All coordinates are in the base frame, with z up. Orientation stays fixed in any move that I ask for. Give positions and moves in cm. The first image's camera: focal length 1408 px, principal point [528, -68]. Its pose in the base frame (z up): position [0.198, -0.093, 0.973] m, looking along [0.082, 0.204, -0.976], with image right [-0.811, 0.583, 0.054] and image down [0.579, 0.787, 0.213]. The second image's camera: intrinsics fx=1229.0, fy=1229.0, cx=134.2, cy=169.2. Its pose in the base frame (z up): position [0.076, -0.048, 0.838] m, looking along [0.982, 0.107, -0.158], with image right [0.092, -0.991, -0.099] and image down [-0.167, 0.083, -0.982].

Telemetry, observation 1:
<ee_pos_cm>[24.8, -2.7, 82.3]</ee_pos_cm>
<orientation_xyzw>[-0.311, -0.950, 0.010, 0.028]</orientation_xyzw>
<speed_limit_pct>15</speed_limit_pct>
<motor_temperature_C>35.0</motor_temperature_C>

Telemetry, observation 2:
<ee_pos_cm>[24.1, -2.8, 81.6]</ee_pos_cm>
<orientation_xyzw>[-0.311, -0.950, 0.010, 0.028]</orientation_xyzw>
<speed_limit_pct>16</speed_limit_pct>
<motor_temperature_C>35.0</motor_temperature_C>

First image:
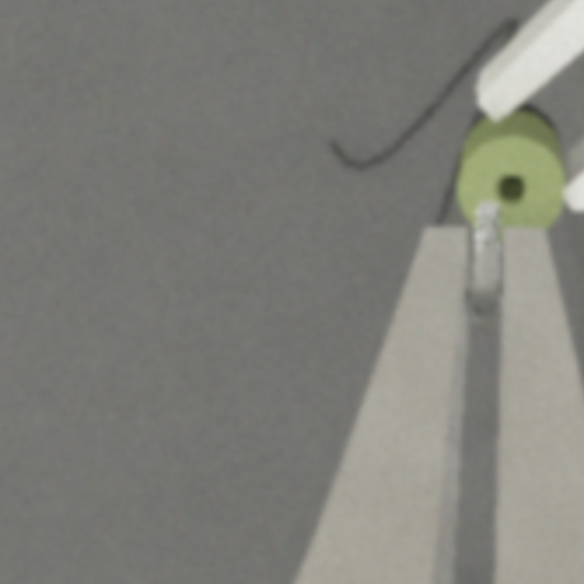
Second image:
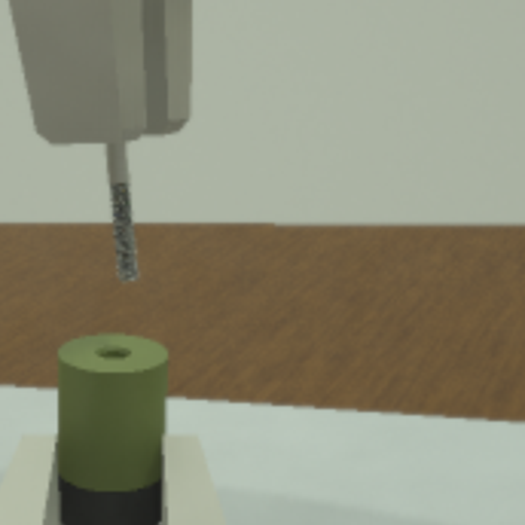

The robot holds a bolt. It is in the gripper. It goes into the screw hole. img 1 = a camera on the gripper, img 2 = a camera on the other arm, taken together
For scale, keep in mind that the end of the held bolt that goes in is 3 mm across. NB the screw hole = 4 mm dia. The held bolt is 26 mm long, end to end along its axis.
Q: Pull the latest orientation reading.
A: [-0.311, -0.950, 0.010, 0.028]
